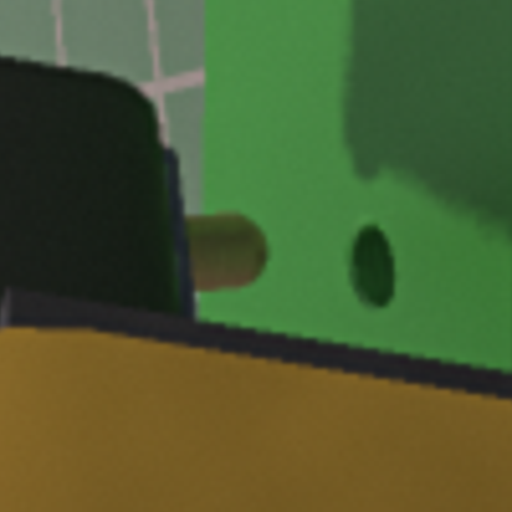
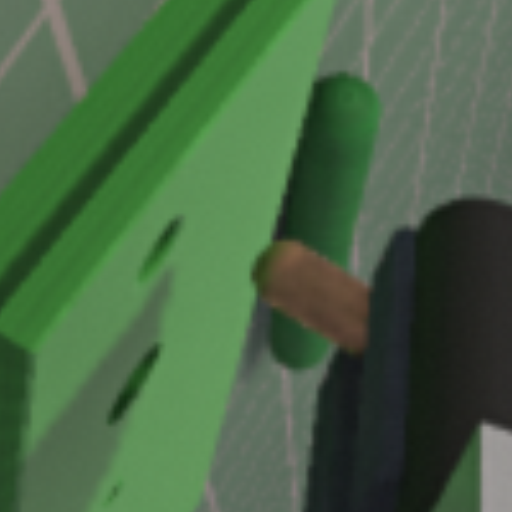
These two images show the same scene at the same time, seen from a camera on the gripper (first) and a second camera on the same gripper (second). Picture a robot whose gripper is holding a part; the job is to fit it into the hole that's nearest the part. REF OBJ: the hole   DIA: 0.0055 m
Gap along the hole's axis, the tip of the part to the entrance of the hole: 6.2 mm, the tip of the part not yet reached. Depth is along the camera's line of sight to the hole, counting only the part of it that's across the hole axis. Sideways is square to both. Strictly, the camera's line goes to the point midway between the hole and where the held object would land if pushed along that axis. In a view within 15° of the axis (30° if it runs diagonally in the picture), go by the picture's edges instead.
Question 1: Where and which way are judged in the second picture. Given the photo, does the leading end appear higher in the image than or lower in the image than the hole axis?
higher

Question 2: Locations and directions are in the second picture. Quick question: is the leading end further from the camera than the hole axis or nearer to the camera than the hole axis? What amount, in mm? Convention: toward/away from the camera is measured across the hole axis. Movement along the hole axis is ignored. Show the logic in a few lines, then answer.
The second picture: leading end at (257,257), hole at (159,251)
The first picture: leading end at (263,247), hole at (370,264)
Let g be the gap along the axis, d the offset away from the second picture's camera, and s the offset downward in the second picture
s ≈ -3.4 mm
In the second picture it looks 6.6 mm out along the axis: 0.98 g + 0.2 d = 6.6
In the first picture it looks -1.8 mm across the axis (down is positive): -0.98 d - 0.17 s = -1.8
Solving: g = 6.2 mm, d = 2.4 mm
So: further, 2.4 mm

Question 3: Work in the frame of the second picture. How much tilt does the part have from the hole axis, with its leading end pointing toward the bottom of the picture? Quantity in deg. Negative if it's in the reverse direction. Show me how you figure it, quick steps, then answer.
Leading end at (257,257)
10 mm back along its center line: (368,324)
If it were straight, that would be at (368,324)
The difference has a component of 0.0 px toward the top of the picture
At about 13.54 px/mm, that's 0.0 / 13.54 = 0.0 mm
Its rear end leans asin(0.0 / 10) = 0° that way
So: 0
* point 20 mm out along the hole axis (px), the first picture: (114,289)
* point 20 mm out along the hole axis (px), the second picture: (385,390)
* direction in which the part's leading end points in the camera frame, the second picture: [-0.86, -0.47, 0.18]
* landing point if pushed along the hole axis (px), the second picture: (189,215)
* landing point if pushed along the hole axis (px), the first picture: (338,240)

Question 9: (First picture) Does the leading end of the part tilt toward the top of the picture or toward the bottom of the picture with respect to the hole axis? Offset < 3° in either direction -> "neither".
neither

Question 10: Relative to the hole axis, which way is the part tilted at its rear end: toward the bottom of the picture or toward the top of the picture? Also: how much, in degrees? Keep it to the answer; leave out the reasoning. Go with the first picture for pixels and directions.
0°

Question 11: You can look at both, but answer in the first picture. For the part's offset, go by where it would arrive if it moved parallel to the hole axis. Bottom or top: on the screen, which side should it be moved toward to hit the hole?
bottom

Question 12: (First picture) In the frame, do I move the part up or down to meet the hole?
down

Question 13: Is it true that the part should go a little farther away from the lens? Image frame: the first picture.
No

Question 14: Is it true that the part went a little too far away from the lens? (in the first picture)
Yes
